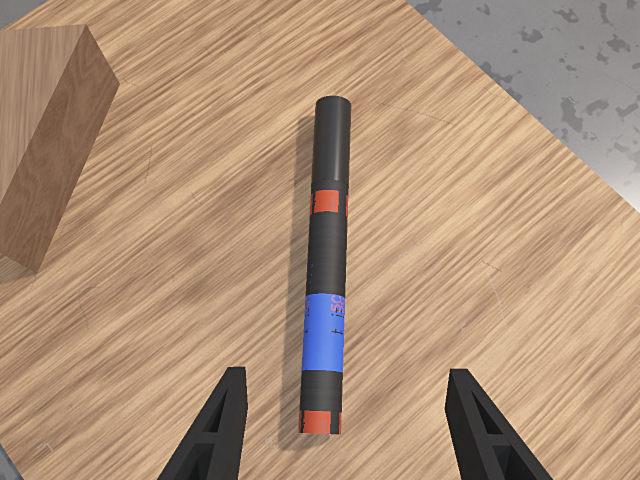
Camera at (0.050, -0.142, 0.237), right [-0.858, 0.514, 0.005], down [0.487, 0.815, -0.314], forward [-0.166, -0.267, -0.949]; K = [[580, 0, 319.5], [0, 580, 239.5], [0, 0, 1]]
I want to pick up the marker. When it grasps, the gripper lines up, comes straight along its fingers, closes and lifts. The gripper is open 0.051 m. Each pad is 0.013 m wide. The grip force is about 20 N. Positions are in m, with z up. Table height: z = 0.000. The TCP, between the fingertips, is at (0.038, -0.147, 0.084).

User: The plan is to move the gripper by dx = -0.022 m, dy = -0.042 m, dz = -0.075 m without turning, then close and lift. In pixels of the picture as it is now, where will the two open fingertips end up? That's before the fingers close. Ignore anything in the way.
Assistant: (265, 279) and (391, 280)

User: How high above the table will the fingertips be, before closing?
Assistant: 0.010 m

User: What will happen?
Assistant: It's held firmly, and lifts cleanly.

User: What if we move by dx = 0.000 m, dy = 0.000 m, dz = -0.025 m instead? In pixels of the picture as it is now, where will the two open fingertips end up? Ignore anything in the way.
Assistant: (256, 393) and (429, 395)

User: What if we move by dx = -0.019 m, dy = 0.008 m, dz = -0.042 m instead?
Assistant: (324, 386) and (481, 387)
